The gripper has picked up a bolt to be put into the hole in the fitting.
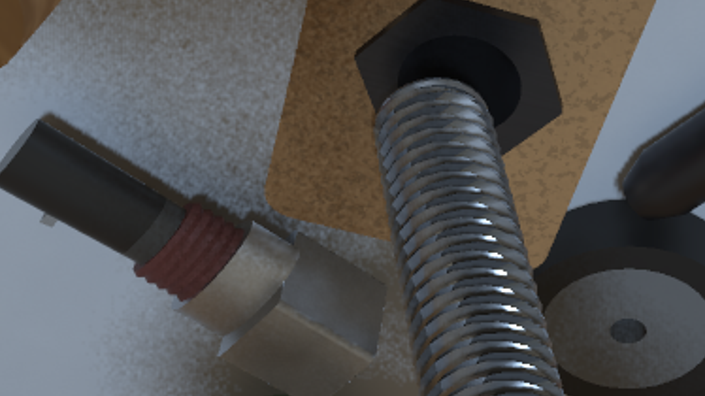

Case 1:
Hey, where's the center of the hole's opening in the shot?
[459, 86]

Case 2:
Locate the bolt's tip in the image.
[431, 121]

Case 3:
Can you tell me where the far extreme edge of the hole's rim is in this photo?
[452, 133]

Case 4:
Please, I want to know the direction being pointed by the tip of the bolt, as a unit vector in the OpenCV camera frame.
[-0.21, -0.67, 0.72]

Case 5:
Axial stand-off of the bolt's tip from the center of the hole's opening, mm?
4.6 mm

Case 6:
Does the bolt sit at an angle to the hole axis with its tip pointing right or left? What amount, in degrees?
left, 13.5°

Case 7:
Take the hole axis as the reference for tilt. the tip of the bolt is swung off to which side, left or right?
left

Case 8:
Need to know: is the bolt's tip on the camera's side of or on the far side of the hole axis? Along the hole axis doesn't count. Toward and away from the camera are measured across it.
far side

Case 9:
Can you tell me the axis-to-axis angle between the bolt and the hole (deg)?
13.5°
